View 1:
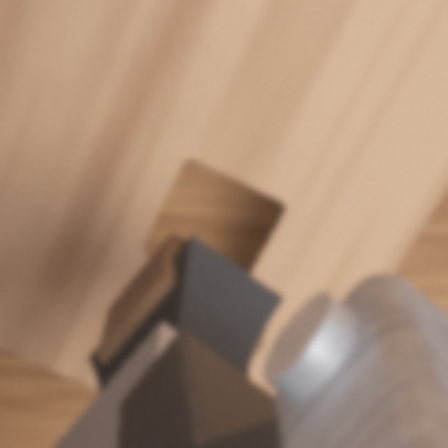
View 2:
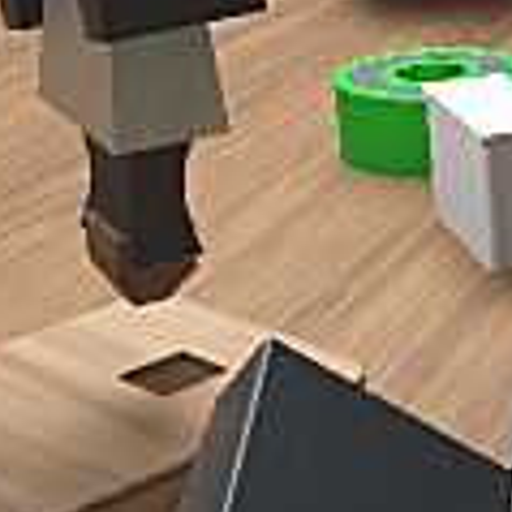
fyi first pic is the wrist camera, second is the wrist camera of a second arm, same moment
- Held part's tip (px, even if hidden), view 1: [193, 271]
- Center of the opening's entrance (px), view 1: [213, 229]
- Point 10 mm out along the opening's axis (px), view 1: [208, 280]
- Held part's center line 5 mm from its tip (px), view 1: [187, 306]
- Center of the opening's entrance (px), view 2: [173, 373]
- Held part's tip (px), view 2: [144, 295]
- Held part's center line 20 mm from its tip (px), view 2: [135, 153]
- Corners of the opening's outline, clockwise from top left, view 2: [114, 377], [181, 350], [231, 369], [164, 398]
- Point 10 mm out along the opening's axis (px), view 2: [163, 304]
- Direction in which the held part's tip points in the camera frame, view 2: [-0.07, 0.88, 0.47]
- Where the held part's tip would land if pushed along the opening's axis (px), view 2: [156, 376]
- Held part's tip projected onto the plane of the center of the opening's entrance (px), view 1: [199, 211]
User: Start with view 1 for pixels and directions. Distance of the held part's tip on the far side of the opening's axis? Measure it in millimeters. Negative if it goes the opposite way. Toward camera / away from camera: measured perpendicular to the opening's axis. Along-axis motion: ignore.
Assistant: -1.6
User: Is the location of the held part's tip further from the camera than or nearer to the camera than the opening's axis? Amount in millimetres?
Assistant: 1.6 mm nearer
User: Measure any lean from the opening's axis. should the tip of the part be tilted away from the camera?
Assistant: yes
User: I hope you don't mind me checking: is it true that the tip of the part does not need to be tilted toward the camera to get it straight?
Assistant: Yes
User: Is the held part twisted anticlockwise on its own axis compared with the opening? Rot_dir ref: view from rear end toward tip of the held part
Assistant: No
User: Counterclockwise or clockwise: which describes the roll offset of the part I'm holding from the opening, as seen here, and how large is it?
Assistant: Clockwise, 10.6°.
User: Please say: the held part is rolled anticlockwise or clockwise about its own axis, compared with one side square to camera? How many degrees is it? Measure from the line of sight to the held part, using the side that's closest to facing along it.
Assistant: 26.8 degrees clockwise
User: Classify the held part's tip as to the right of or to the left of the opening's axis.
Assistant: Left
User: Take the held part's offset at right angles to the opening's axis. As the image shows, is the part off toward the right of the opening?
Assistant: No
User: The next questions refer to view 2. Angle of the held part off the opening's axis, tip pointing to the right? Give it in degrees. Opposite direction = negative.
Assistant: -4.0
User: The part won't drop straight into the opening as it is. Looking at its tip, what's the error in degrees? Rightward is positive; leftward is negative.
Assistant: -4.0°
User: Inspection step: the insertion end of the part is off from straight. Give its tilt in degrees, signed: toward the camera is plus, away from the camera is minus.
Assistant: -6.0°
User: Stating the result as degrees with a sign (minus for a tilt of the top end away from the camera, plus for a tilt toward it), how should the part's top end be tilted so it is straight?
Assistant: -6.0°
